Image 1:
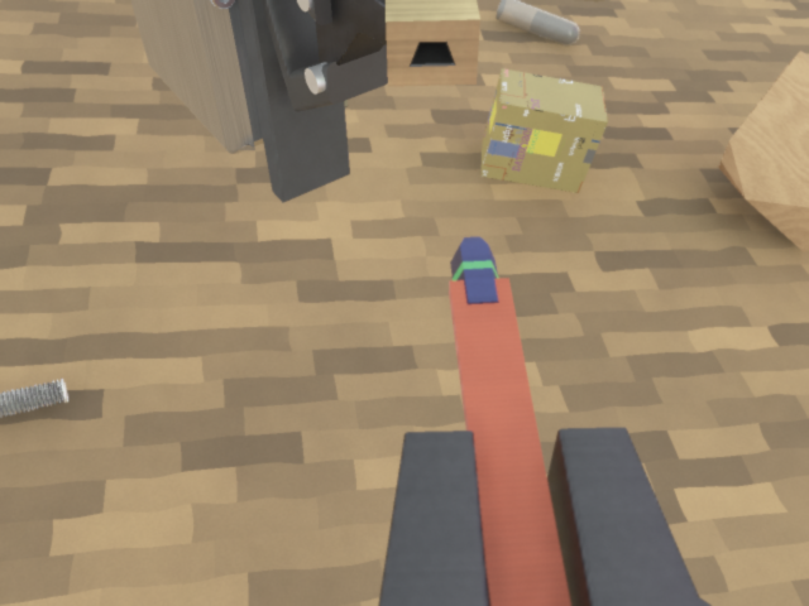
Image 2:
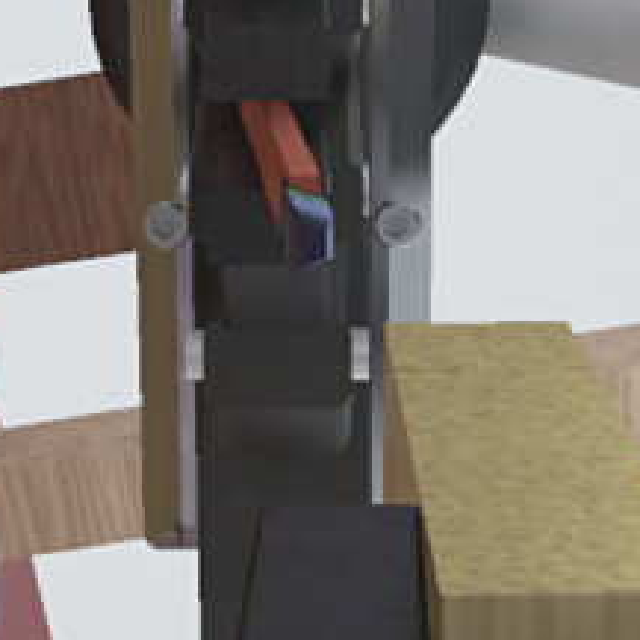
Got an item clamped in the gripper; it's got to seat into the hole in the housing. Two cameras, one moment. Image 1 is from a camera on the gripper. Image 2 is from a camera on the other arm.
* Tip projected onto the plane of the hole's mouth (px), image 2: [326, 377]

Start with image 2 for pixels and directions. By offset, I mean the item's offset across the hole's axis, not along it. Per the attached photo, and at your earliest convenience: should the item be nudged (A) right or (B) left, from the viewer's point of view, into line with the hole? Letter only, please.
A

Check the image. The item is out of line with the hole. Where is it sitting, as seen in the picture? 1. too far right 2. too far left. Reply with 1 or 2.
2

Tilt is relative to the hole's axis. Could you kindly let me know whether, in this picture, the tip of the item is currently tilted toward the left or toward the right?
The tip is tilted toward the right.

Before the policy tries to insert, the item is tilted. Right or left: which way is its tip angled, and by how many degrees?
Right, 5 degrees

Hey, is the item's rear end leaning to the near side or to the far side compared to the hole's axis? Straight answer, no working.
Near side

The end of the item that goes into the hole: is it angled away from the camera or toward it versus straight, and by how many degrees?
Away from the camera, 3°
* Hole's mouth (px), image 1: [432, 54]
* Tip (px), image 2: [315, 244]
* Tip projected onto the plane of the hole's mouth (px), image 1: [454, 103]
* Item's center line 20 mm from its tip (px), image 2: [284, 167]
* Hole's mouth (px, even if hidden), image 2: [474, 434]
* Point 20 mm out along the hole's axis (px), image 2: [437, 314]
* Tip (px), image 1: [471, 241]
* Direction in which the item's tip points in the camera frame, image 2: [0.08, 0.23, -0.97]
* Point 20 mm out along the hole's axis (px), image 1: [442, 155]
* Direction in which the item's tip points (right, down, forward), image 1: [-0.07, -0.79, 0.61]

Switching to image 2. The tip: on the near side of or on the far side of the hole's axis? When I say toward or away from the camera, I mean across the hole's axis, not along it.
Near side

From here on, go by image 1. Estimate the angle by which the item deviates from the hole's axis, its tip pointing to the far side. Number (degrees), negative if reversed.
-5

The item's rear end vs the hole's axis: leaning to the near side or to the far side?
Far side

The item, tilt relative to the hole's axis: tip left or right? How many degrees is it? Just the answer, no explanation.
1° left
